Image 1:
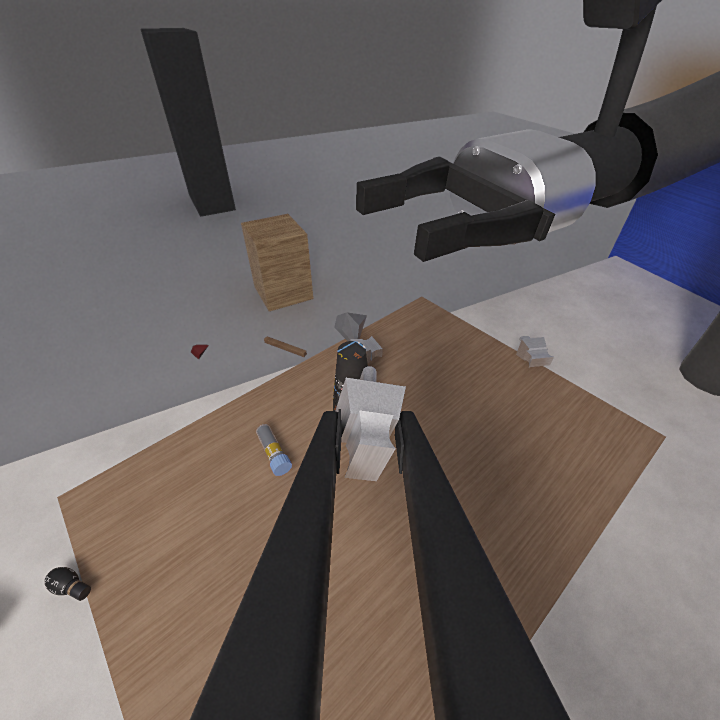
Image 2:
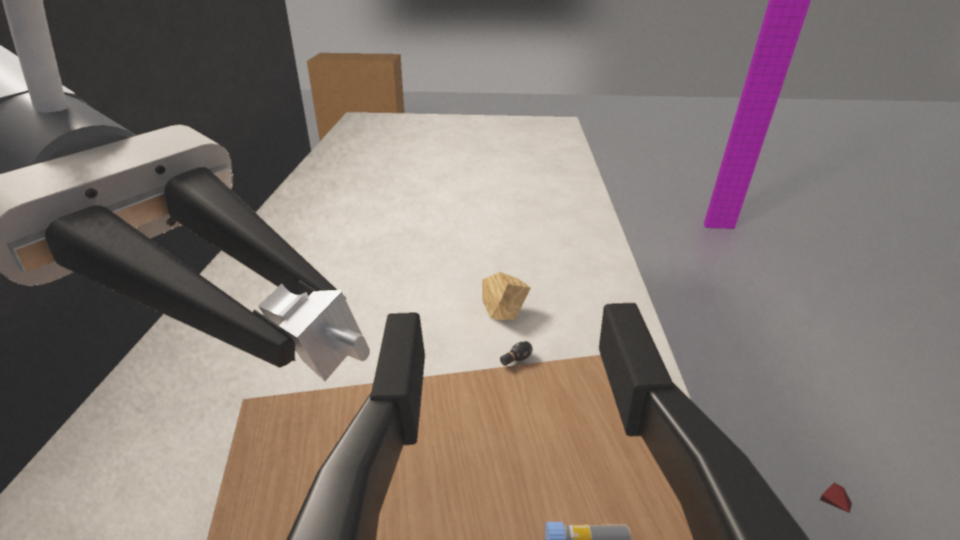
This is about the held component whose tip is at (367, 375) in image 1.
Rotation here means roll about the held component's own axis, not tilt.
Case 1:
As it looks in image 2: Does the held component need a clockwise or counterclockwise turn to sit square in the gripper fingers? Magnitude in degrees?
clockwise, 13°
